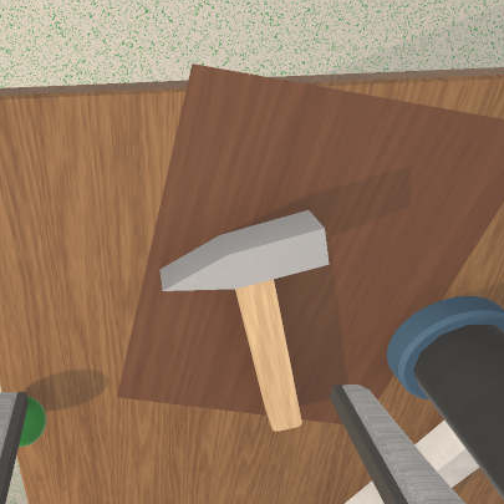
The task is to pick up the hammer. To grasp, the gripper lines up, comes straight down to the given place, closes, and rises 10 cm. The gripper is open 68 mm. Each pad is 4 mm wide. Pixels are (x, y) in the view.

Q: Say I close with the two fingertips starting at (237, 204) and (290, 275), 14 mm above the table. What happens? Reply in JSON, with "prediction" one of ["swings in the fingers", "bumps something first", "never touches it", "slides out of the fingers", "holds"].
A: {"prediction": "holds"}
